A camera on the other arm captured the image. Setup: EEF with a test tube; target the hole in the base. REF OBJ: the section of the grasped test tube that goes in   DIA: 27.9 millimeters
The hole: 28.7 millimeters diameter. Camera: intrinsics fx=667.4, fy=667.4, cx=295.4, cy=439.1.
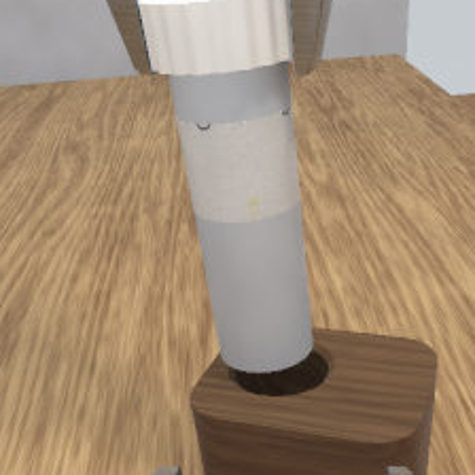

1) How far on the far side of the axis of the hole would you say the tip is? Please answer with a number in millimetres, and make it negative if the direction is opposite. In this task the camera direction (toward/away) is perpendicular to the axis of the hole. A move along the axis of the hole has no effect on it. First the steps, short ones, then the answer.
Tip at [267, 349], hole at [281, 364]
Gap along the axis ≈ 4.4 mm
Pushed straight in, it lands at [268, 362]
Its miss has a component of 3.7 px away from the camera
Scale that way ≈ 1.79 px/mm
Offset = 3.7 / 1.79 = 2.1 mm
Final answer: +2.1

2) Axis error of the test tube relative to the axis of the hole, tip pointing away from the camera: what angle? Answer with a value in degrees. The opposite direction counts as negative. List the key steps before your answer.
If it were straight, the test tube would be seen about 58° from end-on
It's seen about 59° from end-on
Its back end leans 59 - 58 = 1° away from the camera, so its tip points towards the camera
Final answer: -1

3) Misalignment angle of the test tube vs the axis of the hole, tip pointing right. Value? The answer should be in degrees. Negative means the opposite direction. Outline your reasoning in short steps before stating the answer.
Tip at [267, 349]
50 mm back along its center line: [243, 181]
If it were straight, that would be at [251, 181]
The difference has a component of 7.4 px left
At about 3.93 px/mm, that's 7.4 / 3.93 = 1.9 mm
Its back end leans asin(1.9 / 50) = 2° that way, so its tip points right
Final answer: +2
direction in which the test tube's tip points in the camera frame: [0.09, 0.78, 0.62]
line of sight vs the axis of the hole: 57°
